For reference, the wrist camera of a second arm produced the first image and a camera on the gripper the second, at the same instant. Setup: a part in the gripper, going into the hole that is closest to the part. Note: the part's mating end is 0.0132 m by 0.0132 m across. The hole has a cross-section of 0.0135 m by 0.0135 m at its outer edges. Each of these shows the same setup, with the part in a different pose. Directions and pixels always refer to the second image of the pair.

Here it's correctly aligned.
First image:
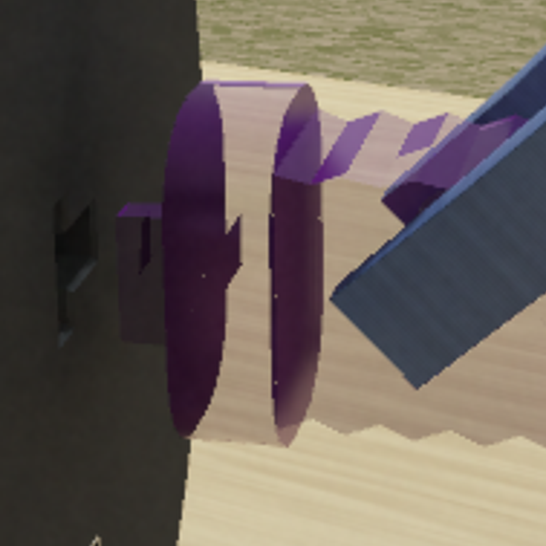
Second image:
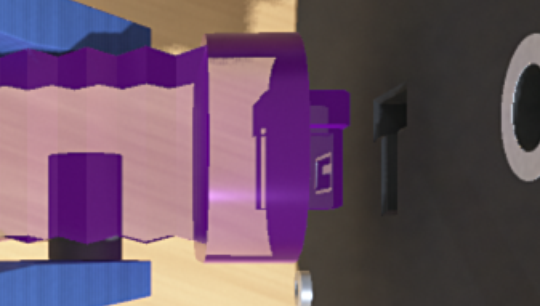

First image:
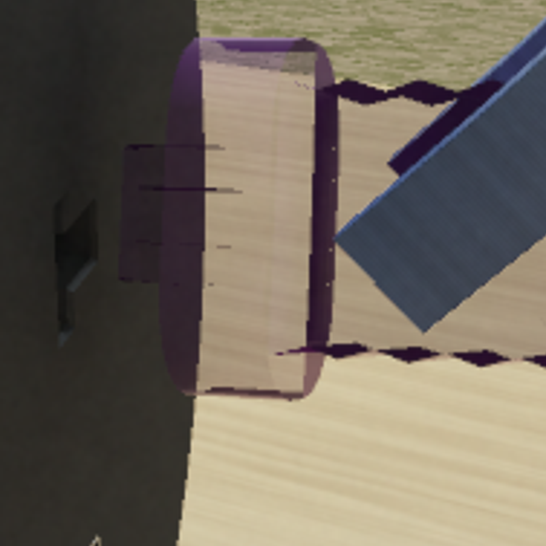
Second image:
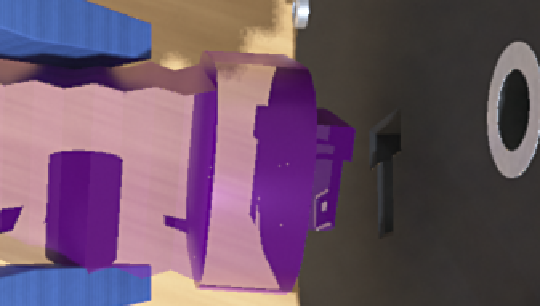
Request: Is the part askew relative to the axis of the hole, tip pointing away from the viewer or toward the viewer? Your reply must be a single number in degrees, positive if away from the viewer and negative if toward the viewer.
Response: 2
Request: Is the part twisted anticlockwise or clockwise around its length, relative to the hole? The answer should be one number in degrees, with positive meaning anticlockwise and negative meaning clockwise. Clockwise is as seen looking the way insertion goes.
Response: -21
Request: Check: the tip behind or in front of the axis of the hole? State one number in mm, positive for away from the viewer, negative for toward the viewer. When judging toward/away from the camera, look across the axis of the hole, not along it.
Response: -4
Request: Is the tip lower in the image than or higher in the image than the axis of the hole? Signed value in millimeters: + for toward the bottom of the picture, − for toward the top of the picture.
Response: -1
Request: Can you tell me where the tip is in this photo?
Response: (336, 172)
